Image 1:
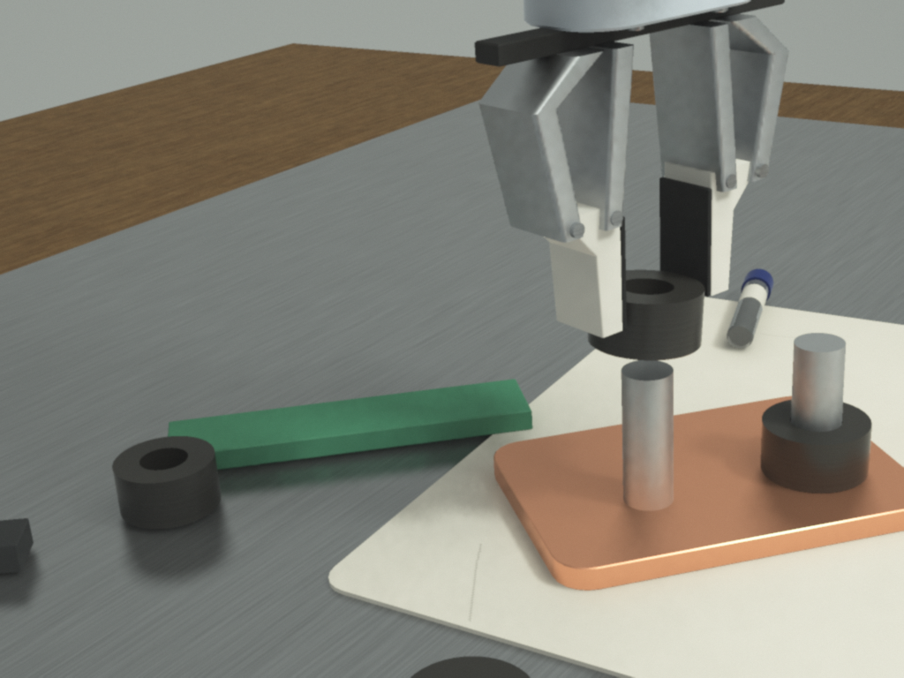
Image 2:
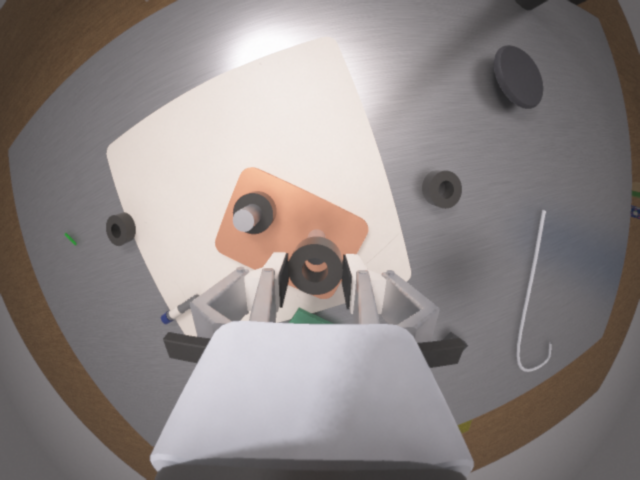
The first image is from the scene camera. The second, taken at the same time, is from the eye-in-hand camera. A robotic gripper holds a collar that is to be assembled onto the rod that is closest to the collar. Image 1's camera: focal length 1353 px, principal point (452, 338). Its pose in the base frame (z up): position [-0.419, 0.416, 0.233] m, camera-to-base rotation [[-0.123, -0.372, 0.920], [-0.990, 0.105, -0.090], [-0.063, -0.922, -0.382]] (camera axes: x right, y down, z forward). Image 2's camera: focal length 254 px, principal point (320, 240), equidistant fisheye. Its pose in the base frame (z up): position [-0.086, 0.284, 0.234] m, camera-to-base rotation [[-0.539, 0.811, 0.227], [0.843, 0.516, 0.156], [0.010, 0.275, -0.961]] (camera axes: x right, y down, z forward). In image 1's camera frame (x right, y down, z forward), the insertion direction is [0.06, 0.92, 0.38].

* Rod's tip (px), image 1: (647, 370)
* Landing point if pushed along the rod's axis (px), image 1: (644, 369)
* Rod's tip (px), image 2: (316, 254)
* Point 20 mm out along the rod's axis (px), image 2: (316, 264)
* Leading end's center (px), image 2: (317, 260)
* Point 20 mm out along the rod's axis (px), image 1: (646, 311)
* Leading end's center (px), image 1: (644, 341)

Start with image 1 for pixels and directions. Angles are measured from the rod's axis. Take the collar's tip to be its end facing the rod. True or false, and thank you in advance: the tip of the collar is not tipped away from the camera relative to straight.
True
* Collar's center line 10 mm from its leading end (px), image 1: (645, 311)

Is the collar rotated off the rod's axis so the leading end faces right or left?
Left
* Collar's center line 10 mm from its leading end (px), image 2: (315, 265)
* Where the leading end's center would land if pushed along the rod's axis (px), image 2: (317, 255)

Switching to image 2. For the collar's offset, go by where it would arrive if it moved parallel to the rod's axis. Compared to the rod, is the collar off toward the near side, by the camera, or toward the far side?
Toward the far side, 0.8 mm.
